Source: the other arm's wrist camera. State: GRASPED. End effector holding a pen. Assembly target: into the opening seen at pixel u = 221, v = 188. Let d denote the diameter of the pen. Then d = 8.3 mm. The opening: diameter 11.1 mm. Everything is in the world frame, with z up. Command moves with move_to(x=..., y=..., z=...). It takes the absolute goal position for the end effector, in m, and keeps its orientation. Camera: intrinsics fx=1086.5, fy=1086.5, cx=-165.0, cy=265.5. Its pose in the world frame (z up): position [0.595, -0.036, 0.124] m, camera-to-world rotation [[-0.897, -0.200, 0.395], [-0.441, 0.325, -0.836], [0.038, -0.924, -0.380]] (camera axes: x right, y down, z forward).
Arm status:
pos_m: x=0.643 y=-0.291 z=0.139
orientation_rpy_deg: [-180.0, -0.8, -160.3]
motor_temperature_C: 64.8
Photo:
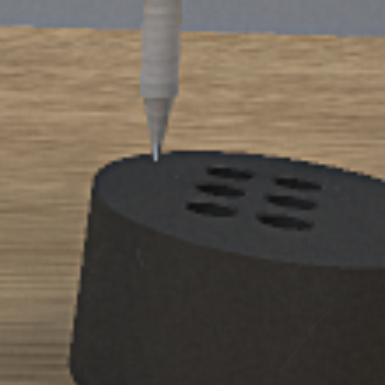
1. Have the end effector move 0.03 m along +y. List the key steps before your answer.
Now at x=0.643 y=-0.291 z=0.139
Move by x=0.000 y=0.030 z=0.000
x: 0.643 + 0.000 = 0.643
y: -0.291 + 0.030 = -0.261
z: 0.139 + 0.000 = 0.139
Answer: move_to(x=0.643, y=-0.261, z=0.139)
